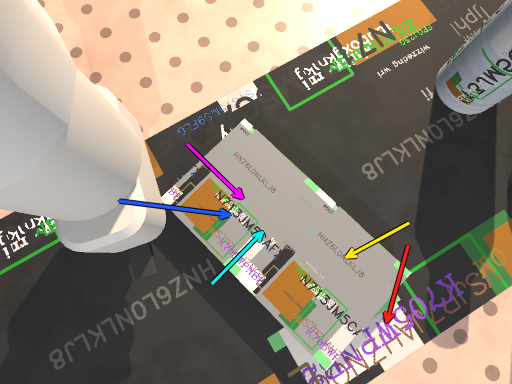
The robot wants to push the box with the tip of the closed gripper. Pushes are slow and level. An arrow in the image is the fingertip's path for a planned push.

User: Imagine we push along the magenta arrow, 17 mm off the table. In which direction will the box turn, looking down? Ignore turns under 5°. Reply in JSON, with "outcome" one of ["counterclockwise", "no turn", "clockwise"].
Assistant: {"outcome": "no turn"}
